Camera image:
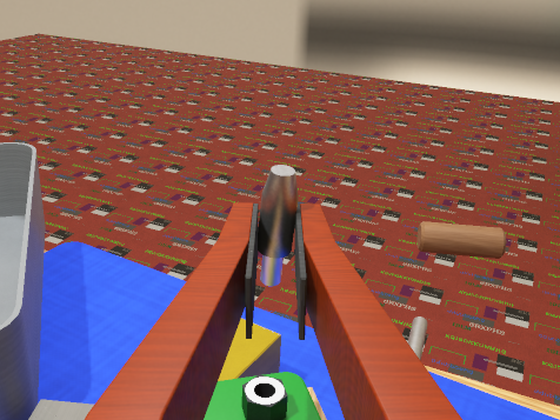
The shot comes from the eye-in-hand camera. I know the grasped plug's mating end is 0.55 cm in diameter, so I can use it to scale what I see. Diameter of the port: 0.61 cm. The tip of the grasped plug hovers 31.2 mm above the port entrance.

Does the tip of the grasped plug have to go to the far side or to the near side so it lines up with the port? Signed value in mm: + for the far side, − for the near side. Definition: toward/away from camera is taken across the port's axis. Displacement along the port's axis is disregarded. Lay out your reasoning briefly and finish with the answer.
Tip at (270, 281), port at (264, 390)
Gap along the axis ≈ 31.2 mm
Pushed straight in, it lands at (265, 375)
Its miss has a component of 14.7 px to the far side
Scale that way ≈ 2.45 px/mm
Offset = 14.7 / 2.45 = 6.0 mm
Answer: -6.0
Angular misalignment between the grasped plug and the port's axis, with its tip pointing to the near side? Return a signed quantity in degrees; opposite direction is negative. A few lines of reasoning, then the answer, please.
If it were straight, the grasped plug would be seen about 58° from end-on
It's seen about 53° from end-on
Its back end leans 58 - 53 = 5° to the near side, so its tip points to the far side
Answer: -5
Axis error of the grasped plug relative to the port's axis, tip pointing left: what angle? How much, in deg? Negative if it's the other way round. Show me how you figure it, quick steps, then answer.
Tip at (270, 281)
30 mm back along its center line: (281, 183)
If it were straight, that would be at (274, 177)
The difference has a component of 6.9 px right
At about 4.08 px/mm, that's 6.9 / 4.08 = 1.7 mm
Its back end leans asin(1.7 / 30) = 3° that way, so its tip points left
Answer: 3
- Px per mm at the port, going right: 3.6
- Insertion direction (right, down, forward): [-0.03, 0.92, 0.39]
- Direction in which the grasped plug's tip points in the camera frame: [-0.09, 0.88, 0.47]
